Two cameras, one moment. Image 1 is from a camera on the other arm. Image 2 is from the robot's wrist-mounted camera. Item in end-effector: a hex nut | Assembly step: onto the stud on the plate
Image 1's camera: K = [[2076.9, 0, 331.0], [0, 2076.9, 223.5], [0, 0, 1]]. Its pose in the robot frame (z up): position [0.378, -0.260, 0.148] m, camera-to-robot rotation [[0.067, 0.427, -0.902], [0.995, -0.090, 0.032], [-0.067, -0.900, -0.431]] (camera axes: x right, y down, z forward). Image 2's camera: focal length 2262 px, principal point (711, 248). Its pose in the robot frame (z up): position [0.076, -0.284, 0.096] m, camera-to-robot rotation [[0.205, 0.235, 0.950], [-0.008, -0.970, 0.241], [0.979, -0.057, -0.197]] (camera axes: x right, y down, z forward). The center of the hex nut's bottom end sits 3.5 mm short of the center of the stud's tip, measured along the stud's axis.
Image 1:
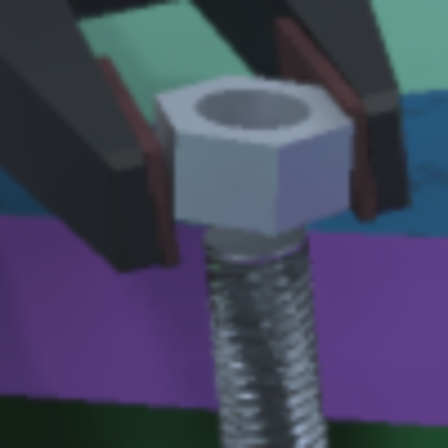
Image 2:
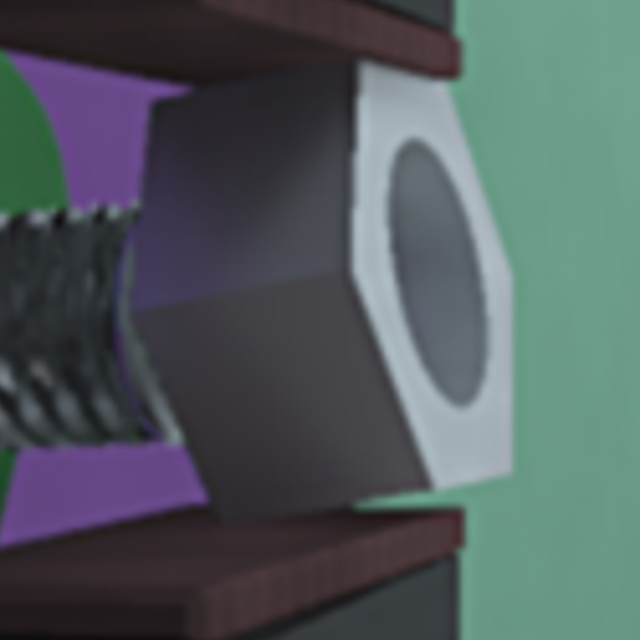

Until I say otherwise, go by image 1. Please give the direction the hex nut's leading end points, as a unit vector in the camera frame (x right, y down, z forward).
[-0.06, 0.92, 0.39]
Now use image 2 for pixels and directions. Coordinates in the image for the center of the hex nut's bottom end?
(233, 313)
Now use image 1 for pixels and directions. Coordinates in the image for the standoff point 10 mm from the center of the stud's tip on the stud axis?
(247, 149)
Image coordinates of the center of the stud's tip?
(255, 233)
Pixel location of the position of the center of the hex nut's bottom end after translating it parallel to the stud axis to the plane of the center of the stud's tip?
(252, 225)
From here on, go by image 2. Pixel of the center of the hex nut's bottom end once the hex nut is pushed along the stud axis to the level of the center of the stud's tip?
(162, 317)
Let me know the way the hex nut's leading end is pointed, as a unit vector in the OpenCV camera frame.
[-0.96, 0.19, 0.20]
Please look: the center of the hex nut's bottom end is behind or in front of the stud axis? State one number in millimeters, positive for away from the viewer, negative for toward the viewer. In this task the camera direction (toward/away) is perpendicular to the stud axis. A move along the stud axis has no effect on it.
-2.1
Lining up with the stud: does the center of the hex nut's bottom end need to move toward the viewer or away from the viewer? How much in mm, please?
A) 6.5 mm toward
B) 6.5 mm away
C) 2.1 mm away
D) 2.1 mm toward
C
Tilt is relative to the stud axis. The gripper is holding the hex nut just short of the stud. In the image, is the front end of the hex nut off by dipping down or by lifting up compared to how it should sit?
down
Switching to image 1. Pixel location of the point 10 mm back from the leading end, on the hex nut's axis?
(253, 110)
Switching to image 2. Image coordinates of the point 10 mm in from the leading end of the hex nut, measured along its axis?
(436, 273)
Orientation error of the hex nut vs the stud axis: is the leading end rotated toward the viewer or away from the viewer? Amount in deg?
away, 0.2°
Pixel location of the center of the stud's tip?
(182, 321)
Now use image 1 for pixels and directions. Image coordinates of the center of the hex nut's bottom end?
(249, 196)
